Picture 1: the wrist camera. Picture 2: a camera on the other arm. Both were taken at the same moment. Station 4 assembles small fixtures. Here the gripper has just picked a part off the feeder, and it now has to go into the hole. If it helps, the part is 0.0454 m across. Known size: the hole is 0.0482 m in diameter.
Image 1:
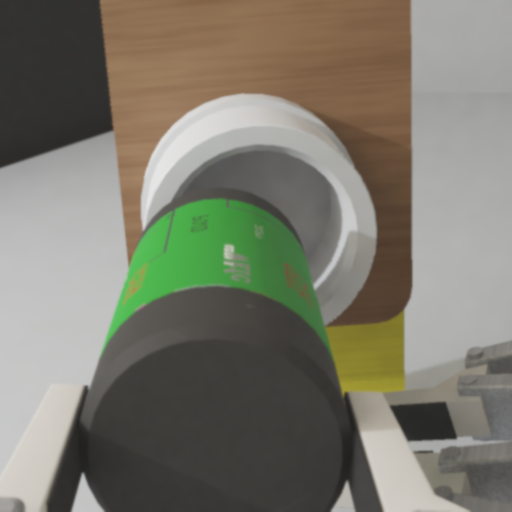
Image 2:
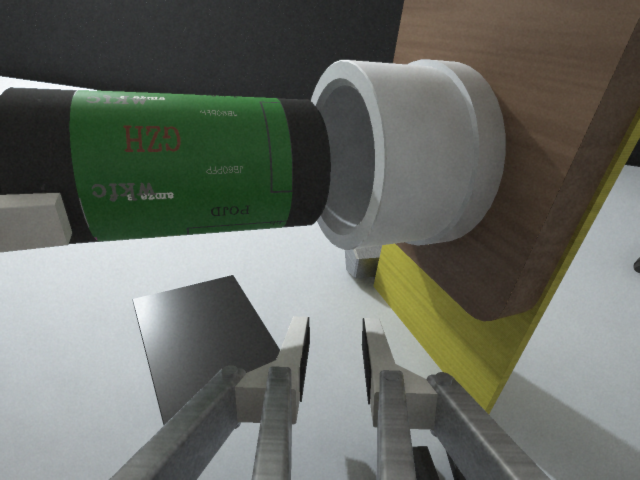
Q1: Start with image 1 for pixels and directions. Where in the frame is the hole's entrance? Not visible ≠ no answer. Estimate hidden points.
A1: [259, 240]

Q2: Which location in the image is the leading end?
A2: [219, 268]

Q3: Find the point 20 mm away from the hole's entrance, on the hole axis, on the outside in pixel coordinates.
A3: [266, 265]

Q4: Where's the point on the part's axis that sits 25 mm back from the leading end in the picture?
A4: [218, 304]

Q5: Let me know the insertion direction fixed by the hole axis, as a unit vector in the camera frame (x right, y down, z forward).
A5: [0.01, -0.28, 0.96]

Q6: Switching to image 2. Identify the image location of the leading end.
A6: [310, 164]

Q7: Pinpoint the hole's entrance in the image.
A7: [335, 160]

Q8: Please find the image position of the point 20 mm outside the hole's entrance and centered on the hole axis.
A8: [280, 162]

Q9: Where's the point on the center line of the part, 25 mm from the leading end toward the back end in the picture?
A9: [242, 166]

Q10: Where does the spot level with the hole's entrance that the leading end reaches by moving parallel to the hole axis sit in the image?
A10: [321, 164]

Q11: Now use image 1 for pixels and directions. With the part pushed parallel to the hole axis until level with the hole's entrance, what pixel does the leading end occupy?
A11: [218, 262]

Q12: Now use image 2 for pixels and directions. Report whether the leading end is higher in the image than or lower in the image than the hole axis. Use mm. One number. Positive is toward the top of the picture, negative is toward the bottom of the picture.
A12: -1.2

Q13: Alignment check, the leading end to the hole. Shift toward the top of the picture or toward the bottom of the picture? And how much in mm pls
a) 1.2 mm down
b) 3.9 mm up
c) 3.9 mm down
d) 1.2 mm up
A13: d

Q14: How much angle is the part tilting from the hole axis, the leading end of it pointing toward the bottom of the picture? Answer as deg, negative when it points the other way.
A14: 1

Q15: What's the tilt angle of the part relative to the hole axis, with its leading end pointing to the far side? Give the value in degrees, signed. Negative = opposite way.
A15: -3

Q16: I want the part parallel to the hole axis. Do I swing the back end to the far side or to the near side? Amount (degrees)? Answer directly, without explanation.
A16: 3° to the near side

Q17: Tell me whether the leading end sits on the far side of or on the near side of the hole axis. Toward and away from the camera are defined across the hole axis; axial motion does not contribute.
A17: Far side

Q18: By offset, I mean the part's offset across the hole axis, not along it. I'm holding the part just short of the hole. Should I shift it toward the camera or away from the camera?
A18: I should shift it toward the camera.
